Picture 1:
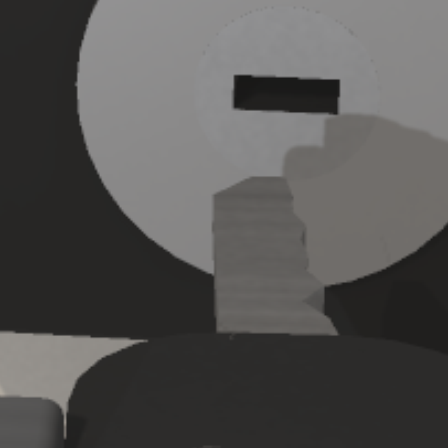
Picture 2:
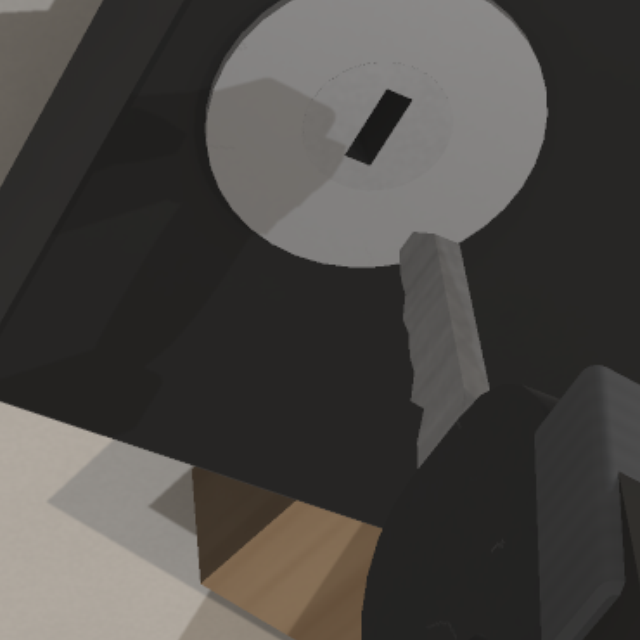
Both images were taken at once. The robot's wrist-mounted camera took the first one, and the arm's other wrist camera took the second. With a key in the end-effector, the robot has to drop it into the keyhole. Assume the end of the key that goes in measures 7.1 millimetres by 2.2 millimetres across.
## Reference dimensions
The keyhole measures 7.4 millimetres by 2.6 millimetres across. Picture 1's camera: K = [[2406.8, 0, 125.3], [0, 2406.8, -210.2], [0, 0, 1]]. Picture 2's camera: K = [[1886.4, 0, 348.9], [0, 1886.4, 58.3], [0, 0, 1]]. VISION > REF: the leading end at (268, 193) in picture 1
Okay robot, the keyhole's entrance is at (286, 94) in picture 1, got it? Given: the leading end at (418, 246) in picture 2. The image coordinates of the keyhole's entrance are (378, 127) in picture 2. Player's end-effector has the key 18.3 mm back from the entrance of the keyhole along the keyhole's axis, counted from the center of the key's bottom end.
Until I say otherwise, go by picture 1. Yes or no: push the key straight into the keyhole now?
No. Tilt the key's rear end 4° left, pivoting on its leading end. Move the key 1 mm right. Then slide it straight in.
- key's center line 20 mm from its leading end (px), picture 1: (282, 341)
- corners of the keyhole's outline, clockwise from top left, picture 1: (233, 74), (340, 79), (338, 114), (232, 109)
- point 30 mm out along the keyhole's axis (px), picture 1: (272, 278)
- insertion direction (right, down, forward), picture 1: [0.09, -0.24, 0.97]
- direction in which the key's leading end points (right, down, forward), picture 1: [0.02, -0.24, 0.97]
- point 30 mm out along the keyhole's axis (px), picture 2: (435, 346)
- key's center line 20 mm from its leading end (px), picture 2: (451, 430)
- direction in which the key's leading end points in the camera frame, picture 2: [-0.08, -0.55, 0.83]
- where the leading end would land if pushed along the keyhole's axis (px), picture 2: (385, 122)
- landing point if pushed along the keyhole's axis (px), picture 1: (276, 89)

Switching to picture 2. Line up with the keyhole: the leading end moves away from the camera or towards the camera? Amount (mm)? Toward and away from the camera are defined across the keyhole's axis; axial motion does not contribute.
0 mm
